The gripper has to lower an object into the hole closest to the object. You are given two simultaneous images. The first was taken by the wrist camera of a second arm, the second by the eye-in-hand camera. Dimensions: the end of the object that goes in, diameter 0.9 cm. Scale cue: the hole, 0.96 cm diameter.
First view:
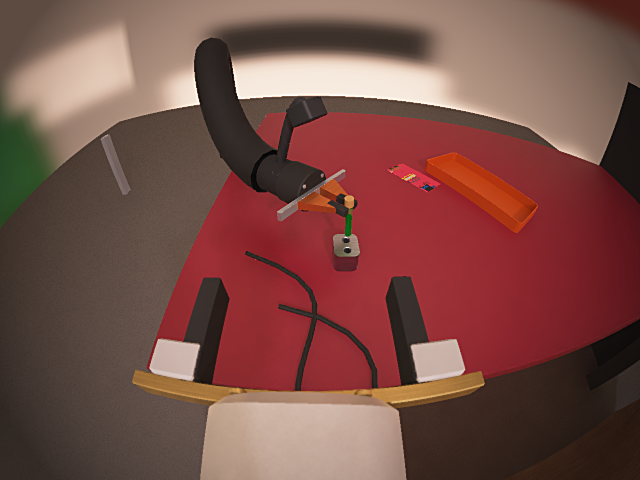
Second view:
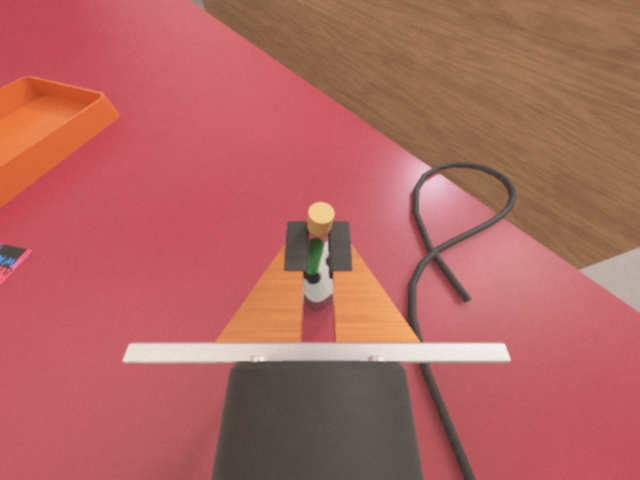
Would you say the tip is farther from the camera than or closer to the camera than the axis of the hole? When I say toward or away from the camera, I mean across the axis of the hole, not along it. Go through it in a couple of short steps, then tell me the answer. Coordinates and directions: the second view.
The second view: tip at (311, 268), hole at (312, 276)
The first view: tip at (347, 234), hole at (346, 240)
Let g be the gap along the axis, d the offset away from the second view's camera, and s the offset to the right in the second view
s ≈ -0.3 mm
In the second view it looks 5.1 mm out along the axis: 0.35 g + 0.94 d = 5.1
In the first view it looks 6.8 mm out along the axis: 0.72 g - 0.31 d - 0.62 s = 6.8
Solving: g = 9.9 mm, d = 1.7 mm
So: farther
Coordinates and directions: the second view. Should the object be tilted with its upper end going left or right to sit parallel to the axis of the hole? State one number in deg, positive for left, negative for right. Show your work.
Tip at (311, 268)
50 mm back along its center line: (319, 226)
If it were straight, that would be at (309, 226)
The difference has a component of 9.8 px right
At about 2.2 px/mm, that's 9.8 / 2.2 = 4.5 mm
Its upper end leans asin(4.5 / 50) = 5° that way, so its tip points left
So: 5
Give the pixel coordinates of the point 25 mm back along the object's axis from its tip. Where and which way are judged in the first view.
(348, 221)
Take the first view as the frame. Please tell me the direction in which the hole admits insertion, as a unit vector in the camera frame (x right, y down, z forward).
[-0.01, 0.72, 0.69]
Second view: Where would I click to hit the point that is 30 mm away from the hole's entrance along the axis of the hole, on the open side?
(311, 257)
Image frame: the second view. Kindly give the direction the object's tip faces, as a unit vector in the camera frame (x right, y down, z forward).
[-0.10, 0.49, 0.86]
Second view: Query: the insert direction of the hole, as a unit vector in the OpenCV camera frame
[-0.01, 0.49, 0.87]
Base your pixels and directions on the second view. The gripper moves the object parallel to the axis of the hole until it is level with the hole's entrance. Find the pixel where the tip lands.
(312, 274)
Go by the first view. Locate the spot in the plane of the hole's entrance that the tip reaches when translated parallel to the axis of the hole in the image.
(347, 240)
